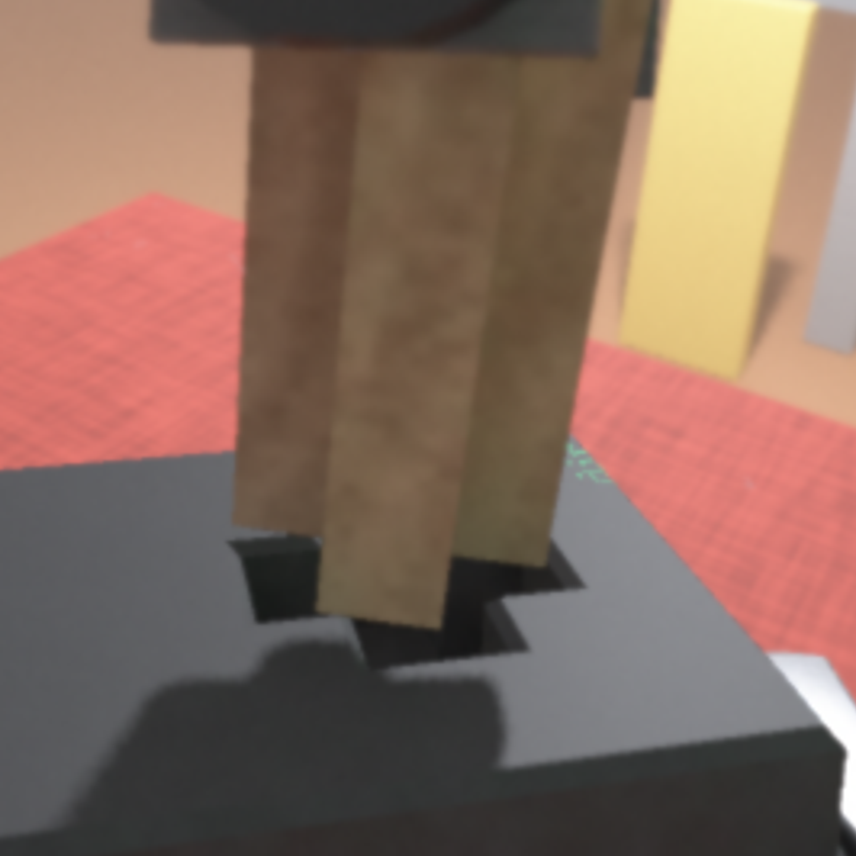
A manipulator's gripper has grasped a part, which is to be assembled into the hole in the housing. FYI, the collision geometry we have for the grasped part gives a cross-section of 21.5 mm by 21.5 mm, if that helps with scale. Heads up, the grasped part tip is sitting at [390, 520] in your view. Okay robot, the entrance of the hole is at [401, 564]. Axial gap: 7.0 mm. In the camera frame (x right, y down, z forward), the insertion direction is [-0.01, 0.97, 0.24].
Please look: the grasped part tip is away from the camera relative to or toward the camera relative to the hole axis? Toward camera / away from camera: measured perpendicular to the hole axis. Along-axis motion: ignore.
toward
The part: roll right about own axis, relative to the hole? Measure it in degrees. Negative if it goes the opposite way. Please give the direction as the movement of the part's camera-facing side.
-18
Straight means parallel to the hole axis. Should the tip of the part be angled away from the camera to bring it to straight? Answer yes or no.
no
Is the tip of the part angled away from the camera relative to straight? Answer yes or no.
yes
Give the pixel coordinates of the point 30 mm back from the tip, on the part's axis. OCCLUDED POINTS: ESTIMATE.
[433, 139]
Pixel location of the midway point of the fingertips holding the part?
[430, 74]
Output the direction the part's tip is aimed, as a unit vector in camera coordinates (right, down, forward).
[-0.07, 0.89, 0.46]
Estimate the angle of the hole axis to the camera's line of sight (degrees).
60 degrees
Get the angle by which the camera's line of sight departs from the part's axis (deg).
49 degrees
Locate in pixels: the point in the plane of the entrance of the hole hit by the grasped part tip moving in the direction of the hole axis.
[388, 608]
